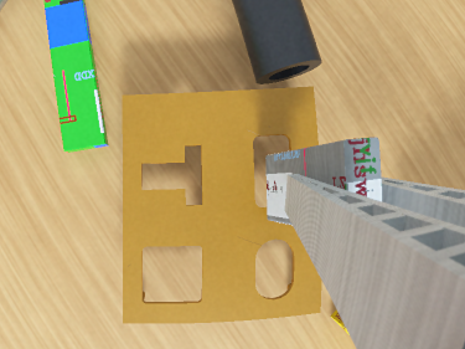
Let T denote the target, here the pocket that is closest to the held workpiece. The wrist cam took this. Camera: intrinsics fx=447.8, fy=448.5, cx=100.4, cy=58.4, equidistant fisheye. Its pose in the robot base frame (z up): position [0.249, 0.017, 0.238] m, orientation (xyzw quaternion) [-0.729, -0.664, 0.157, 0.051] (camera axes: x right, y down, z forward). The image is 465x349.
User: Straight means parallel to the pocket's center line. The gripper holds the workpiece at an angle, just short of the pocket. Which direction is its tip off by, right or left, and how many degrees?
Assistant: Left, 9.3 degrees
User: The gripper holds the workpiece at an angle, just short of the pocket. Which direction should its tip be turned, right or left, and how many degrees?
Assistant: Right, 9.3 degrees
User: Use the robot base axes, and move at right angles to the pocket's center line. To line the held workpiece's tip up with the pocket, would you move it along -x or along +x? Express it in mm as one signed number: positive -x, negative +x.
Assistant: 7.4
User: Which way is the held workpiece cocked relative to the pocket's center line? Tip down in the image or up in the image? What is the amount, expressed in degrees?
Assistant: 1.2° up
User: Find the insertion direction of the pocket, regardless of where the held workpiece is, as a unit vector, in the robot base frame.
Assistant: [0.00, 0.00, -1.00]
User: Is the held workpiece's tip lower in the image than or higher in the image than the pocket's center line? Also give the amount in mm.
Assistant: 7.4 mm lower
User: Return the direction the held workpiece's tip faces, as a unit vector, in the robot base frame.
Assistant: [-0.03, -0.16, -0.99]
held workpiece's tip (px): (280, 186)
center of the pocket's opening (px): (273, 170)
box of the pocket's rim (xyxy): [252, 133, 293, 208]
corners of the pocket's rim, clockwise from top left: (252, 135), (290, 133), (293, 205), (255, 208)
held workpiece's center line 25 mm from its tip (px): (305, 186)
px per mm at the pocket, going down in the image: 2.2
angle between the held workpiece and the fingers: 15.4°
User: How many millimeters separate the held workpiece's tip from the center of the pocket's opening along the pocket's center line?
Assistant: Unclear from nearly end-on: roughly 7 to 29 mm. A side view would settle it.
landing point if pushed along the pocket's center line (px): (274, 187)
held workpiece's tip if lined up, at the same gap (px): (279, 169)
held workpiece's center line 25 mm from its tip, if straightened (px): (295, 186)
